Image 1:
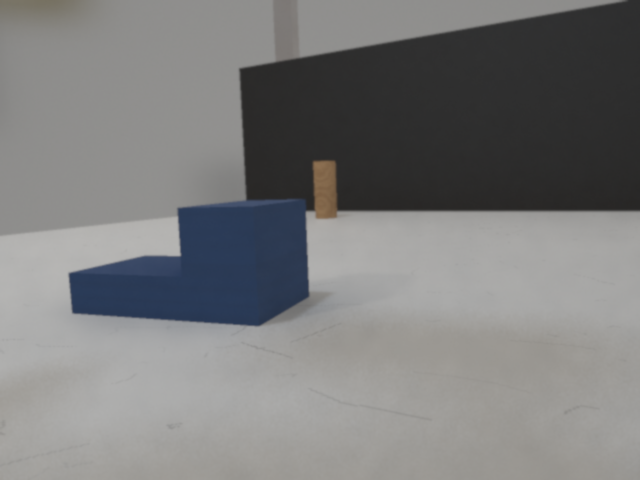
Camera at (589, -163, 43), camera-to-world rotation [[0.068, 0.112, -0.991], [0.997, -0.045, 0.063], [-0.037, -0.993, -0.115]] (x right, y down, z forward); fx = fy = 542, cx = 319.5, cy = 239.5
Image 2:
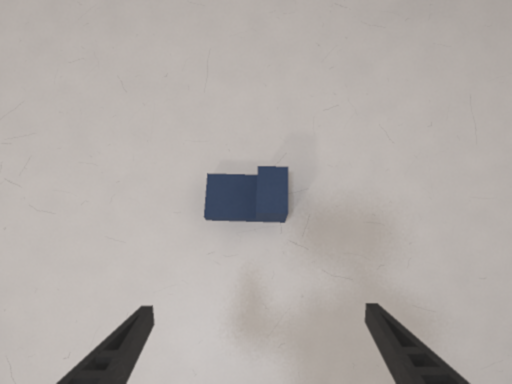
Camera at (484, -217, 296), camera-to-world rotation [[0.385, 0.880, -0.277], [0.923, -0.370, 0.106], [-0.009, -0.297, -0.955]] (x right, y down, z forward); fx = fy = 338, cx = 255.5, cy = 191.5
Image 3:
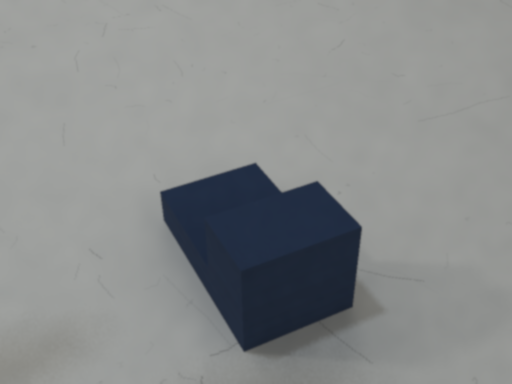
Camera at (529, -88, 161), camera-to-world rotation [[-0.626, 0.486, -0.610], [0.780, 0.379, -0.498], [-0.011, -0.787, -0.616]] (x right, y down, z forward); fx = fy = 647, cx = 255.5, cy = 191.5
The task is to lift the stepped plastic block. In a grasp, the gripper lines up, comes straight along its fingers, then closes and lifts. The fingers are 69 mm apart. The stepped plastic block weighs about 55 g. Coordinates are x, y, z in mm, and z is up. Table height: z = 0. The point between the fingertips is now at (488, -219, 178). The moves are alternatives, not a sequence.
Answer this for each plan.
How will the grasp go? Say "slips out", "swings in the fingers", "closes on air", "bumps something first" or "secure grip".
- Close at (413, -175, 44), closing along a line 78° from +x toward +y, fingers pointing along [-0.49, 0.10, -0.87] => closes on air
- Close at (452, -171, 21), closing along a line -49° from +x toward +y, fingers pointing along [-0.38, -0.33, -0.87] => closes on air
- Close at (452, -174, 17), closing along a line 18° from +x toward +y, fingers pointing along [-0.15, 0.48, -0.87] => bumps something first
